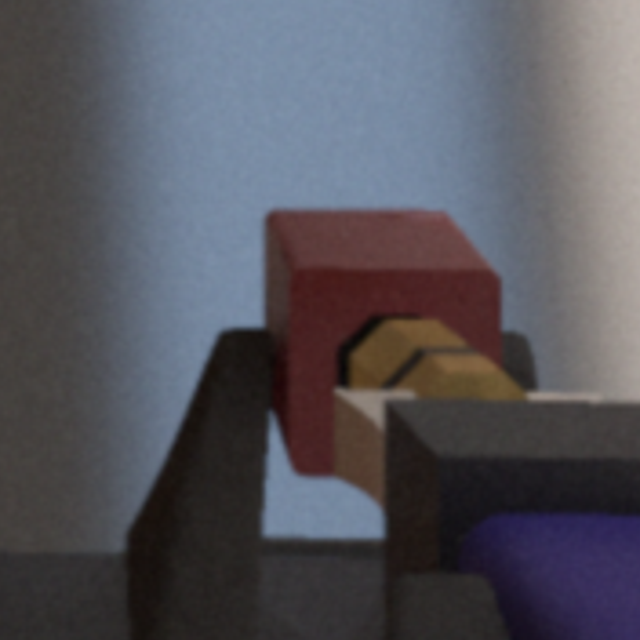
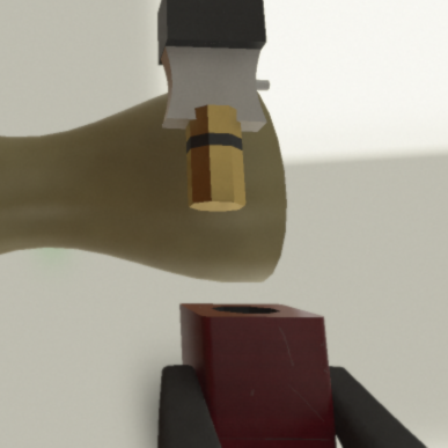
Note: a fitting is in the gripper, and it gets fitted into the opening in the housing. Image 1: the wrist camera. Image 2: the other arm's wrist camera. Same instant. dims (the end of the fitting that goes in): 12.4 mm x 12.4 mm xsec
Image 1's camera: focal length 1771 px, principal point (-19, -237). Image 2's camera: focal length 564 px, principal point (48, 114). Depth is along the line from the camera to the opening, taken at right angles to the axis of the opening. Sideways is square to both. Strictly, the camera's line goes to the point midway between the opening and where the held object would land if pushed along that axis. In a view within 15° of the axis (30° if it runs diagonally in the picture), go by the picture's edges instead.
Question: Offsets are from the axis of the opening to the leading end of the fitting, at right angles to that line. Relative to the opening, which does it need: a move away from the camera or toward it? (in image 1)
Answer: away
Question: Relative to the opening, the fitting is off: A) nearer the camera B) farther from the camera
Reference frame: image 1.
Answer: A
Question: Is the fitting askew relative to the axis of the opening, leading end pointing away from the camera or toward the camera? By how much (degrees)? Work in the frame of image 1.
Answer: 5 degrees away
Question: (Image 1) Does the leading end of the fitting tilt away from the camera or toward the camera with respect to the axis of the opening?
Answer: Away
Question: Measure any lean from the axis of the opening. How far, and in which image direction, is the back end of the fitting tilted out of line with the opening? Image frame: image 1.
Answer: 6° to the right
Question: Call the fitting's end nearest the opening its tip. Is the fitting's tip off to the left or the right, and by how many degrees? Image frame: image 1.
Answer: The left, 6°
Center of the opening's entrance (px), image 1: (395, 373)
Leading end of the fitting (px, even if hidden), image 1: (410, 381)
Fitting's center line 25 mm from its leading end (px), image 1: (482, 449)
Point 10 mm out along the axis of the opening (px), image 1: (413, 407)
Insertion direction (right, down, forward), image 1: [0.04, -0.02, 1.00]
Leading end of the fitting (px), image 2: (216, 206)
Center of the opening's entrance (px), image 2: (245, 309)
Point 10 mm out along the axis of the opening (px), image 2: (242, 261)
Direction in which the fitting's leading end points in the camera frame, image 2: [-0.06, 0.94, -0.34]
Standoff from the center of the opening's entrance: 22.5 mm
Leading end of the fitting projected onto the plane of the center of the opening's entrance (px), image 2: (222, 305)
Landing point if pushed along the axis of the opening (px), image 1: (370, 309)
